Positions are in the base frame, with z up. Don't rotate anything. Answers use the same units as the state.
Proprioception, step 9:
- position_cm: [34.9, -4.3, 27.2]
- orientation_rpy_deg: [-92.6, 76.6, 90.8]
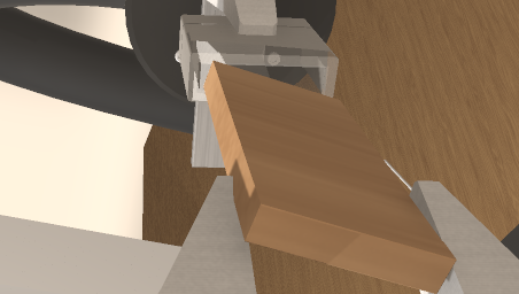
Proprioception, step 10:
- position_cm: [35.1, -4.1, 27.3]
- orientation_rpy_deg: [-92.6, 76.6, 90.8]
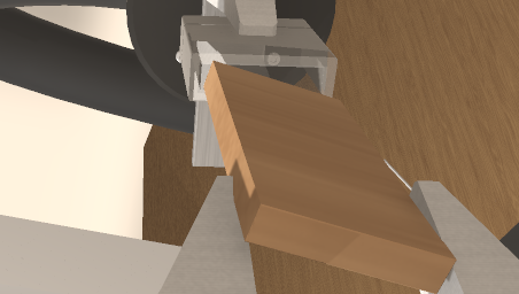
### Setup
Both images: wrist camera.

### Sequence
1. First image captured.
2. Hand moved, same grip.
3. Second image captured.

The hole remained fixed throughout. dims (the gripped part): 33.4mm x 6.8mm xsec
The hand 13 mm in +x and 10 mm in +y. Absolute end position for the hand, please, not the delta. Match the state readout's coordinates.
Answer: [36.4, -3.1, 27.3]
